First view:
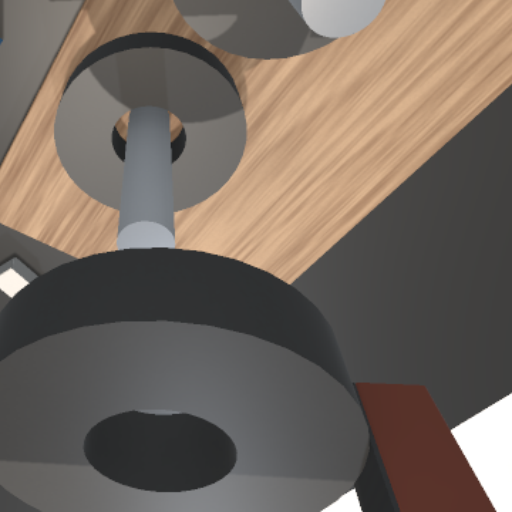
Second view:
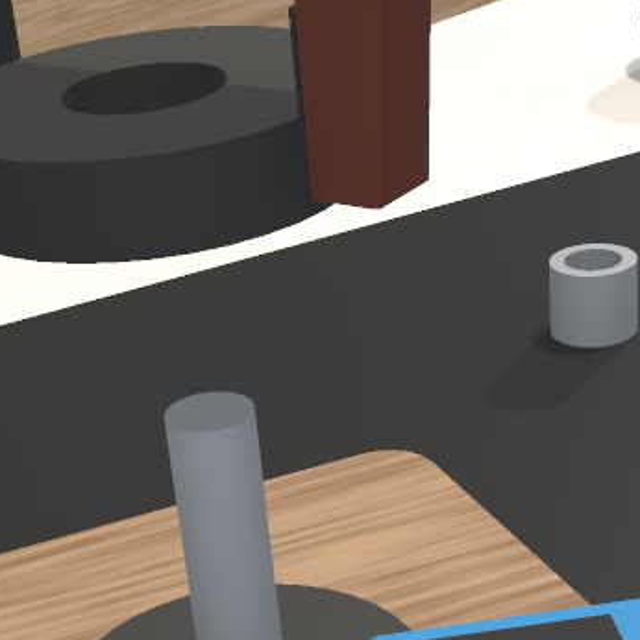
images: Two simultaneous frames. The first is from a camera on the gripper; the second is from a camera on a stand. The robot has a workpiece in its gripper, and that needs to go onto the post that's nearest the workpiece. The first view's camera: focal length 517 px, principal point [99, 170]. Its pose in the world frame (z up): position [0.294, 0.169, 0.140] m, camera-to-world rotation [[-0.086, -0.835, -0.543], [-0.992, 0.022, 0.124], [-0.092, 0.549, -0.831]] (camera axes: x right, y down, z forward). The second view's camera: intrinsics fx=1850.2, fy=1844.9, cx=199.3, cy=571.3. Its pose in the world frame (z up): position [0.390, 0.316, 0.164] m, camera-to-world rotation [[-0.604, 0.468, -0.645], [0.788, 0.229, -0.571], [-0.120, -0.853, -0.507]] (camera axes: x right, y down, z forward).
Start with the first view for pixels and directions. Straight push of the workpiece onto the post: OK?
Yes. It's lined up and straight, so guide it straight on.
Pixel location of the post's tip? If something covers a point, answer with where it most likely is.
[145, 244]
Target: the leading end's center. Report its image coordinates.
[158, 375]
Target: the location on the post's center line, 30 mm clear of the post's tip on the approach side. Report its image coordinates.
[142, 371]
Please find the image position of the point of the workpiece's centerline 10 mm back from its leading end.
[158, 440]
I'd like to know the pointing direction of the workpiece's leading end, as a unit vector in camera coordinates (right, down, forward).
[0.09, -0.55, 0.83]
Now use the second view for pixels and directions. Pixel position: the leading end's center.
[156, 182]
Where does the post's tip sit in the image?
[209, 411]
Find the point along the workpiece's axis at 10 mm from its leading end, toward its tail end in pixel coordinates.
[145, 103]
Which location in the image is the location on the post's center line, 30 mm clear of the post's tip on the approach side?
[180, 193]
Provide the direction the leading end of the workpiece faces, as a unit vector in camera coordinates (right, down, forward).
[0.12, 0.85, 0.51]
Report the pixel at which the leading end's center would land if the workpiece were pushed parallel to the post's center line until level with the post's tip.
[188, 411]
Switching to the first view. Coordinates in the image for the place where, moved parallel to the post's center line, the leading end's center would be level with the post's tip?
[158, 239]
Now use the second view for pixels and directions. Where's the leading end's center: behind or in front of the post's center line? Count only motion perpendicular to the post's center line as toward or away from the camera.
behind
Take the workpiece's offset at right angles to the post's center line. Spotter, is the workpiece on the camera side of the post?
No
